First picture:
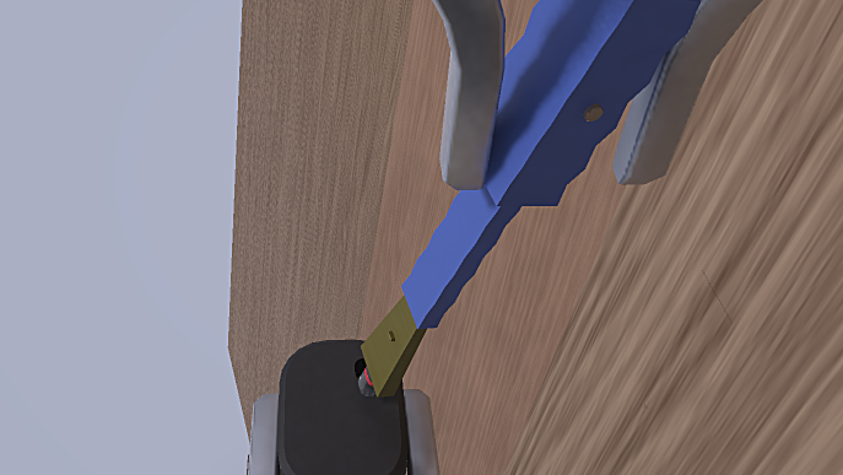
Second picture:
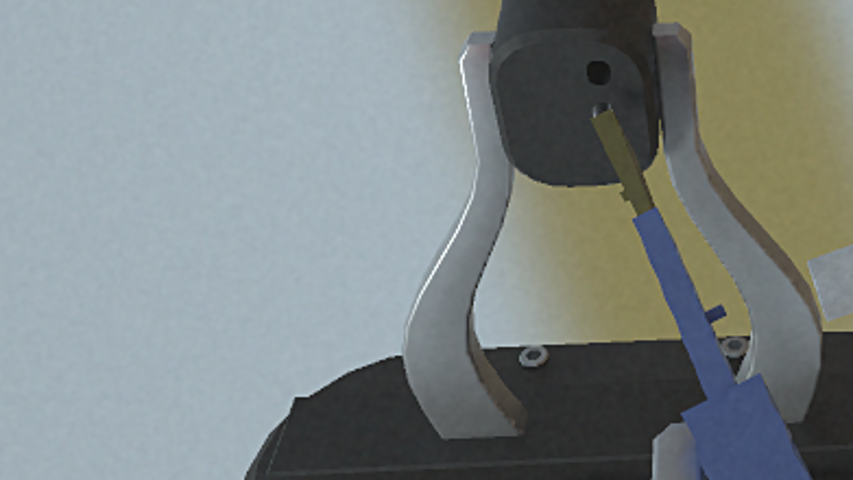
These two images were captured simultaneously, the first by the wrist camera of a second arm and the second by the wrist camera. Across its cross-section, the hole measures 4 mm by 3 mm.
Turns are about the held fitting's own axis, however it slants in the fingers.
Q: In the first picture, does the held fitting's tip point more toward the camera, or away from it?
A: Away

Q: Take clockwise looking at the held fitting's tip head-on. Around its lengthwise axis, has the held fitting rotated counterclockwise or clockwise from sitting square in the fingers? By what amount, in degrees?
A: 15° clockwise
